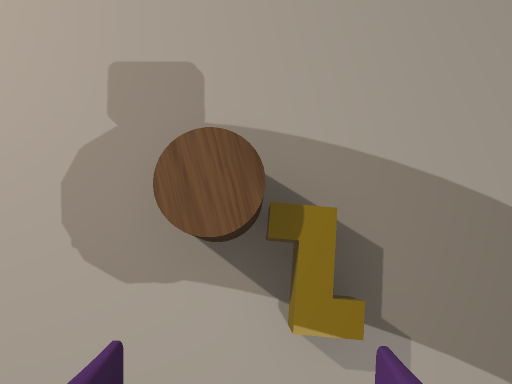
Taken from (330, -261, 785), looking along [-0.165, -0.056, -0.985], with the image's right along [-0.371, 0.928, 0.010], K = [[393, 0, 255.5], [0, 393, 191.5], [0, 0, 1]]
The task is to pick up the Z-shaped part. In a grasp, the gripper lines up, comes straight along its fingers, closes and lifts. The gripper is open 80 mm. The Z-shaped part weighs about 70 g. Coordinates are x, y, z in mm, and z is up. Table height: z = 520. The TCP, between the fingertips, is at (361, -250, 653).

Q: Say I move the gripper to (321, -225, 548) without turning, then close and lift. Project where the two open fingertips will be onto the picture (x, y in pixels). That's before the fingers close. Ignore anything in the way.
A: (246, 269) and (381, 272)

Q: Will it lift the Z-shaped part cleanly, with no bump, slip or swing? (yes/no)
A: yes

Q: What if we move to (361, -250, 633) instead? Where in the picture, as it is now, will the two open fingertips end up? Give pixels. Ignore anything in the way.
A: (140, 351) and (358, 356)

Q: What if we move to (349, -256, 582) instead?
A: (167, 298) and (327, 302)
